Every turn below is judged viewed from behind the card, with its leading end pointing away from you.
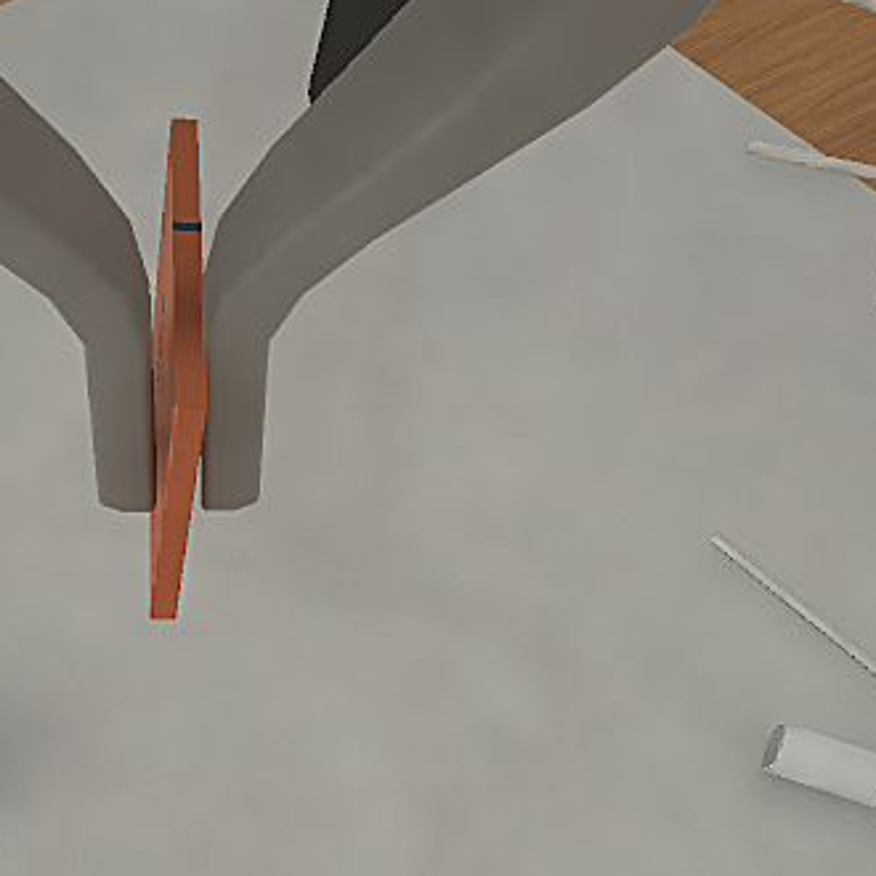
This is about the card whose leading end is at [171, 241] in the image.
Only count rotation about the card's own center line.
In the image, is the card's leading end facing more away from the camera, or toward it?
Away
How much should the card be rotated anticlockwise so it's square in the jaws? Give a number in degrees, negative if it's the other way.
5.6
